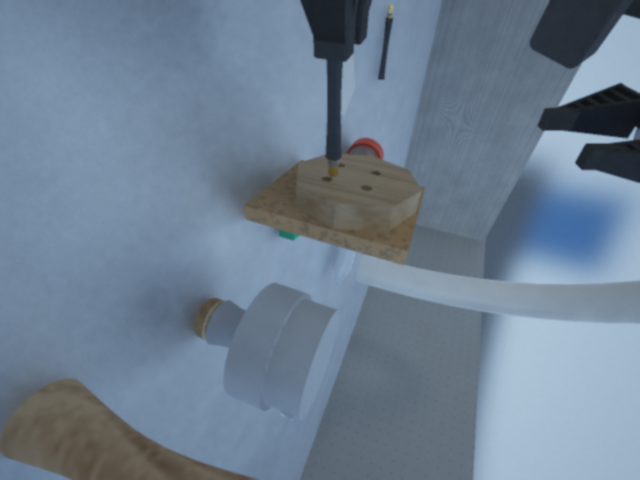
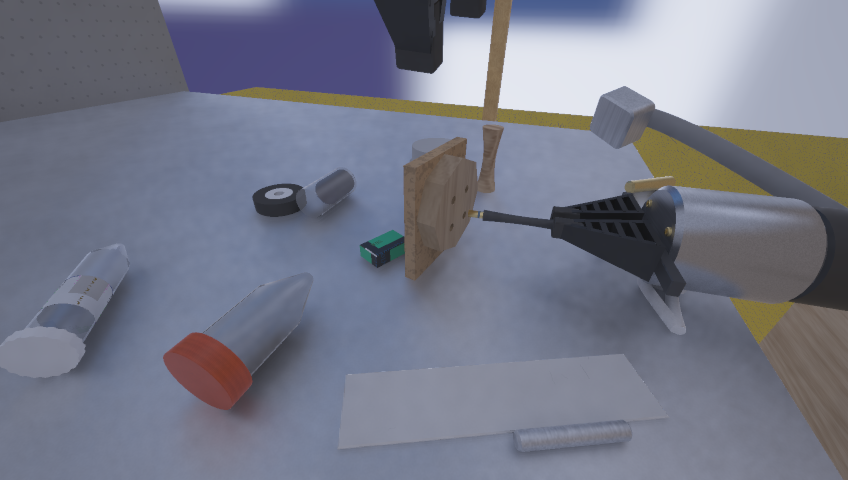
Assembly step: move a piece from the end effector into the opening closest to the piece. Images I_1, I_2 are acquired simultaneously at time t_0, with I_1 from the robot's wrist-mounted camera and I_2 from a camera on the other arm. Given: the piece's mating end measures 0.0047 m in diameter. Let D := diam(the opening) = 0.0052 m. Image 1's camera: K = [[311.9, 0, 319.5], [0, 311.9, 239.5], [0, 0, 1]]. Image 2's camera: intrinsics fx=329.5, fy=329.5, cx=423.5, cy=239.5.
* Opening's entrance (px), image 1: (327, 178)
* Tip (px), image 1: (333, 173)
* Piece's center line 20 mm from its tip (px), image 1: (333, 134)
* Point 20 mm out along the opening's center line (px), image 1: (331, 135)
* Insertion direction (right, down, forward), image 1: [-0.07, 0.81, 0.58]
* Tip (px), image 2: (468, 213)
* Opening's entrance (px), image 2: (464, 215)
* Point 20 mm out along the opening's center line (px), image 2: (492, 223)
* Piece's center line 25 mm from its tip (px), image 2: (507, 218)
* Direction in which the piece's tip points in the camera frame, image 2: [-0.97, -0.15, 0.21]
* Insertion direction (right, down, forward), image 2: [-0.86, -0.29, 0.42]
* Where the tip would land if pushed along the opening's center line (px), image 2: (464, 212)
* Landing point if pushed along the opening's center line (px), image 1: (332, 179)

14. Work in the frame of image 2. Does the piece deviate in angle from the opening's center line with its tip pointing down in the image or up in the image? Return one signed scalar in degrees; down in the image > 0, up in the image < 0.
8.0

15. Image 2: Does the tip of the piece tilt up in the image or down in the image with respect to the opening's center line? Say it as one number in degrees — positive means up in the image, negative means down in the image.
-8.0

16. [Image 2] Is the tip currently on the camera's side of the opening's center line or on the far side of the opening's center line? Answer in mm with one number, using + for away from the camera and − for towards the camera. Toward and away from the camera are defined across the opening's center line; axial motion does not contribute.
-1.6

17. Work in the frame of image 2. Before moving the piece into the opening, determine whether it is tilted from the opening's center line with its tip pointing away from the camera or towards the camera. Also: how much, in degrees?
13.3° towards

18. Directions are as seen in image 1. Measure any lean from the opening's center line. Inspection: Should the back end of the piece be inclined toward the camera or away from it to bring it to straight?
The back end should be inclined 14.9° away from the camera.

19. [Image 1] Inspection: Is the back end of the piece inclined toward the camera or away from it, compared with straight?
The back end is inclined 14.9° toward the camera.
